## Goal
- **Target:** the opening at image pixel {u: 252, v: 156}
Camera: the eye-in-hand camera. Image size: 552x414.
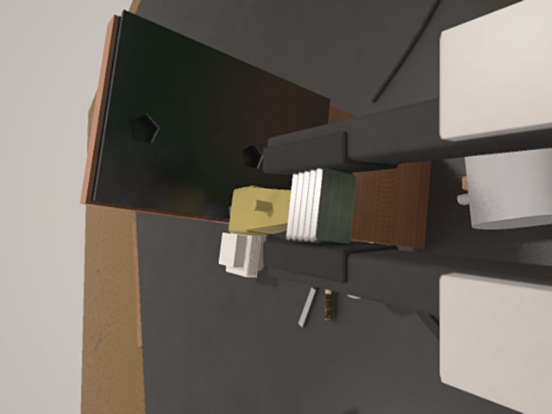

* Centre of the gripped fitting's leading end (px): (237, 212)

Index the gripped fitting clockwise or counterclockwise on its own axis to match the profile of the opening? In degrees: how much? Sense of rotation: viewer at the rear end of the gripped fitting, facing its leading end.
1° counterclockwise
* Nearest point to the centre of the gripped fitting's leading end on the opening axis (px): (263, 155)
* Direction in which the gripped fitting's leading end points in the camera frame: [-0.50, 0.04, 0.86]
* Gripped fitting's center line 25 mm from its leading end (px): (263, 210)

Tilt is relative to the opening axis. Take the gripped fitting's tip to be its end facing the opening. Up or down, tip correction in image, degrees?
Up 3°

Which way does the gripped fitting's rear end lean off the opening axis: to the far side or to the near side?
Near side

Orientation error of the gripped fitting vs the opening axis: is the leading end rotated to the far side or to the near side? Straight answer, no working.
Far side

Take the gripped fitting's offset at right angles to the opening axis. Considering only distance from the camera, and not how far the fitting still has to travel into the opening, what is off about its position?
It is too close to the camera

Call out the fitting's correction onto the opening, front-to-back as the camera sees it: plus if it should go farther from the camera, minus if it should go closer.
+17.3 mm
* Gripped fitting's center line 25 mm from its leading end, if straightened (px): (270, 213)
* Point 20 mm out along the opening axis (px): (277, 152)
